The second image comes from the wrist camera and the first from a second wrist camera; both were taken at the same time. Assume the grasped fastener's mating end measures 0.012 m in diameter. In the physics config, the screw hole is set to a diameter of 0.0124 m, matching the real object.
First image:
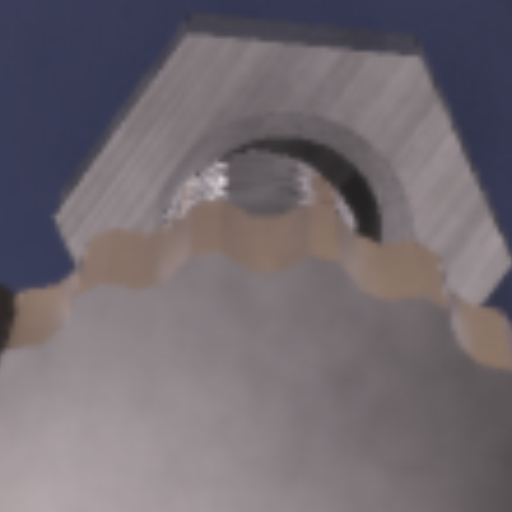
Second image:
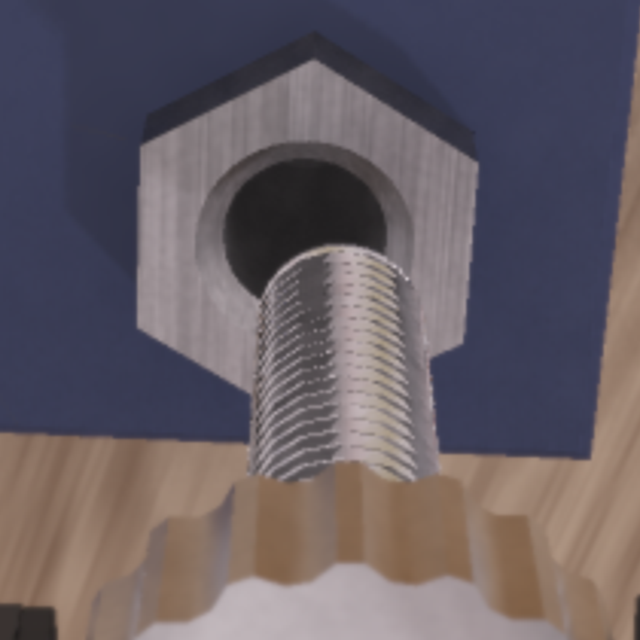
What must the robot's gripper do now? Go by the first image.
Shift the grasped fastener 1.5 mm right and 2.4 mm down in the image. Then guide it straight in.
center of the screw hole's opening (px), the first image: (283, 240)
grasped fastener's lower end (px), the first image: (257, 246)
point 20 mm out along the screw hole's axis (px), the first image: (283, 322)
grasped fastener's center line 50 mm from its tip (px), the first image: (252, 496)
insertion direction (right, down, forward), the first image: [0.00, -0.20, 0.98]
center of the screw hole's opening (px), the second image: (304, 246)
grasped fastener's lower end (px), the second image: (340, 319)
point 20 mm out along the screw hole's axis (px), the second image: (303, 351)
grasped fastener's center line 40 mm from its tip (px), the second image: (346, 597)
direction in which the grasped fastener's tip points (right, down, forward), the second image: [-0.01, -0.45, 0.89]
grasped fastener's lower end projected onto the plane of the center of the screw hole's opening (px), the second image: (339, 261)
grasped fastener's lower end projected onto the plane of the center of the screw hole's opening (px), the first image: (259, 203)
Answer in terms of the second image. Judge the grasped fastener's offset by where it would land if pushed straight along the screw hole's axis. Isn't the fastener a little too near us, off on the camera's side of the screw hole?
No
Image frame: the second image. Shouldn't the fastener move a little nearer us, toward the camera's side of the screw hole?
Yes
